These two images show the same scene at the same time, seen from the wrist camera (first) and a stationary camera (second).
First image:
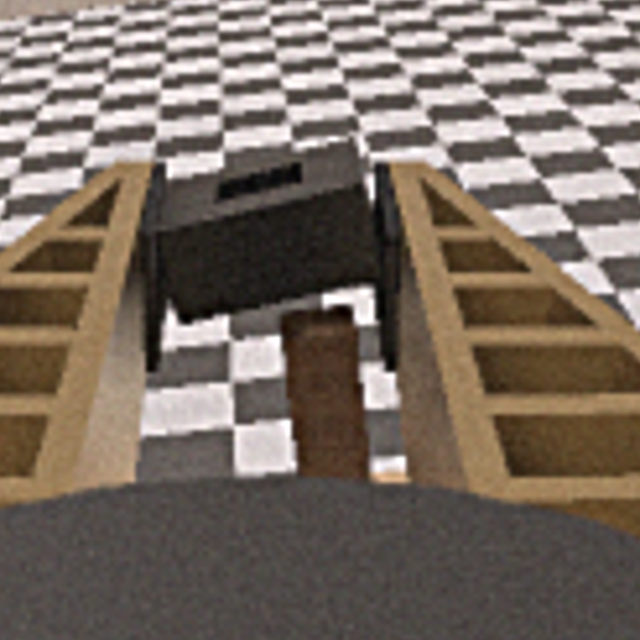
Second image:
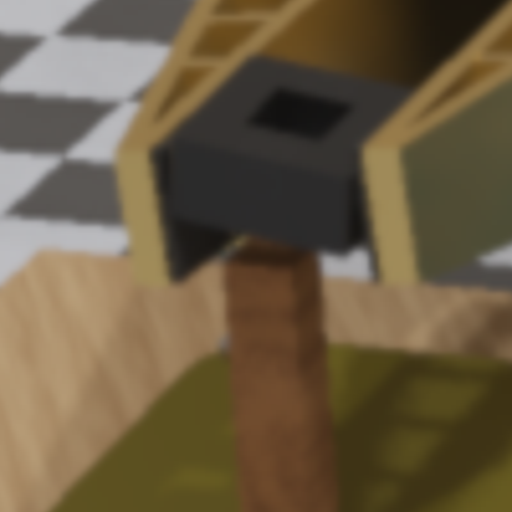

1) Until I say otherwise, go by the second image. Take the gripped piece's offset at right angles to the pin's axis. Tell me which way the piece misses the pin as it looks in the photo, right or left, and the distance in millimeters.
Right, 3.2 millimeters

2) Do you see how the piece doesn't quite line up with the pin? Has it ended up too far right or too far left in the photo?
It's ended up too far right.

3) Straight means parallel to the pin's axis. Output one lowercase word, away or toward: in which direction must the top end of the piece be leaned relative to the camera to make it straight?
away

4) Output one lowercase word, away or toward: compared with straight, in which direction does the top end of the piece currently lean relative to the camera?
toward

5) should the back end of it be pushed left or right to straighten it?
left

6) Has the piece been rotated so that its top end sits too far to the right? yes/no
yes
